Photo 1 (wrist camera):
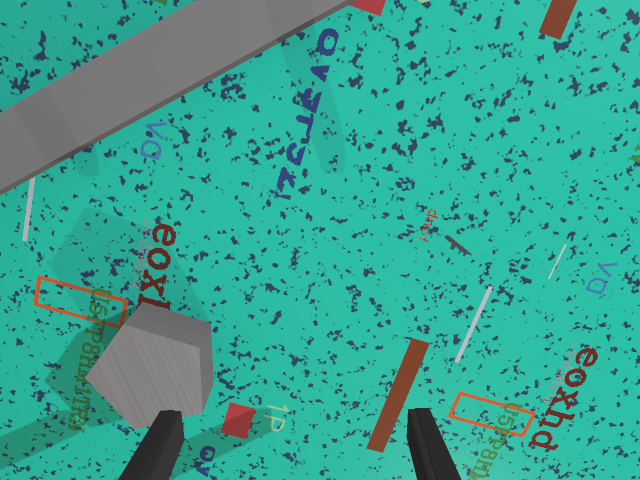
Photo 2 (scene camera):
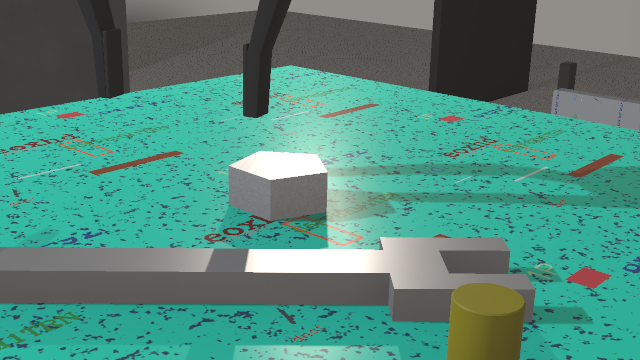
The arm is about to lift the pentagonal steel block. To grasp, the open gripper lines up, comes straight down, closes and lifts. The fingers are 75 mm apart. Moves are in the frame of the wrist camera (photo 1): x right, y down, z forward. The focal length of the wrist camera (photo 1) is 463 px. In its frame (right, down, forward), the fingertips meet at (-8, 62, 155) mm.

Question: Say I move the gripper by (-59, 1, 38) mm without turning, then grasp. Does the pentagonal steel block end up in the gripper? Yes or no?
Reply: Yes
